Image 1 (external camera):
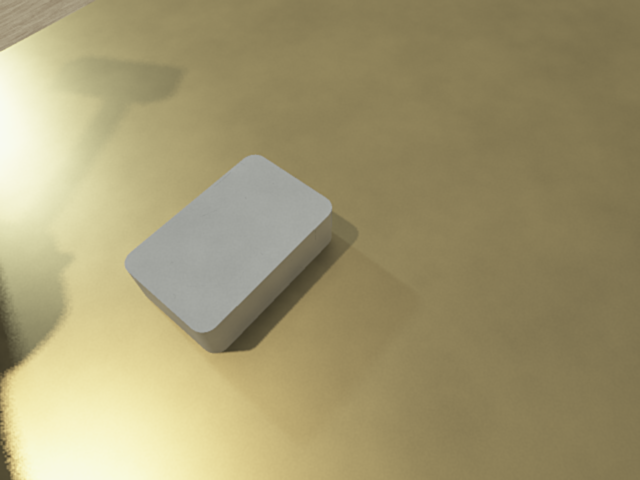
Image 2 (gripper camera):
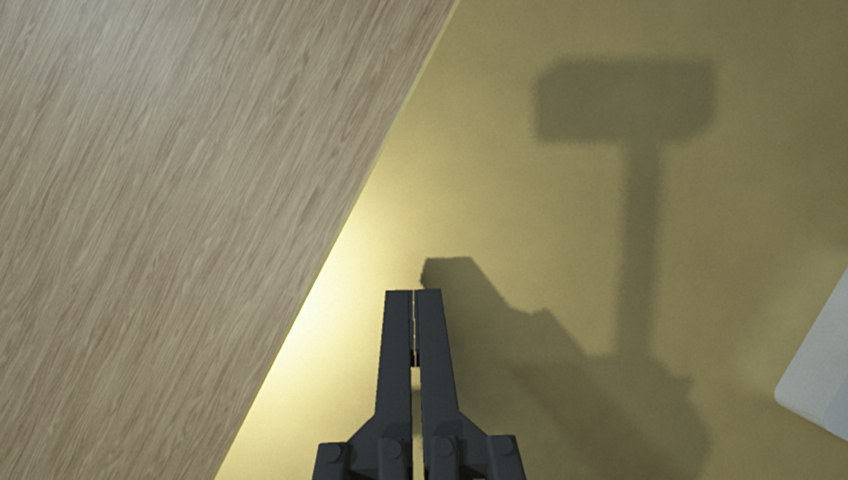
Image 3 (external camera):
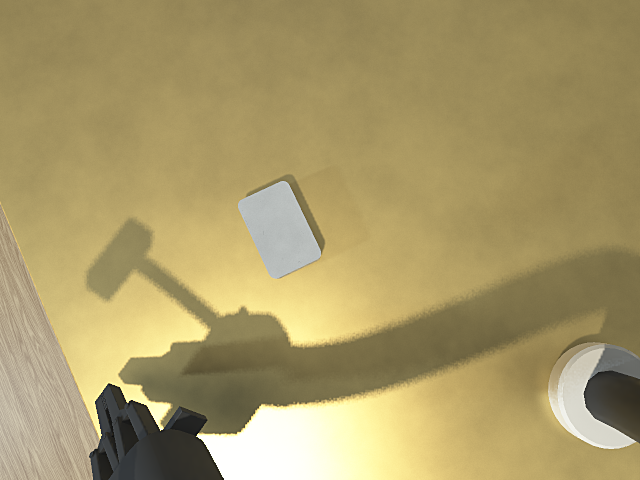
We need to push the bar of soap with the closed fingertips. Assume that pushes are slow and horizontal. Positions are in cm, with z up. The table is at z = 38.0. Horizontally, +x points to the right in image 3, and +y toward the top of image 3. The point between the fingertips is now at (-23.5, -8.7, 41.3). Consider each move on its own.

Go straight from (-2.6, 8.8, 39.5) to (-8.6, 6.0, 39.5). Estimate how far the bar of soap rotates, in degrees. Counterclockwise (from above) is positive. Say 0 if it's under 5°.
0

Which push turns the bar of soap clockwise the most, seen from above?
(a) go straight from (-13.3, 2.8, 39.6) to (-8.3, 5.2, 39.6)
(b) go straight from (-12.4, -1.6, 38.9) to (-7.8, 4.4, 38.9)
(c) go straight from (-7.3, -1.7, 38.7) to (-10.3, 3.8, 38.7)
(c)

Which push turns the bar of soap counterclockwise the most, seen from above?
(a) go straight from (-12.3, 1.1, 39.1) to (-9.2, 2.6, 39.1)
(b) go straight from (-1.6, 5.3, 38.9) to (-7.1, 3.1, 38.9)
(a)

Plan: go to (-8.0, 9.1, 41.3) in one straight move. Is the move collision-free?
Yes

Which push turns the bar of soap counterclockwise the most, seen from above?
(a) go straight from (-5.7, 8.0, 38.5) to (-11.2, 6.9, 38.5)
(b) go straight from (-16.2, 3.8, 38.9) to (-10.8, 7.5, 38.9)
(a)

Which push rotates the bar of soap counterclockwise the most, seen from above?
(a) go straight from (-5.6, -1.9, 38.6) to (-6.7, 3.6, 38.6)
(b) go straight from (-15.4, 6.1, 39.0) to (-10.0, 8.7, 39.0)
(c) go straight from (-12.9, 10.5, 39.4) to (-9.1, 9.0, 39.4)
(a)
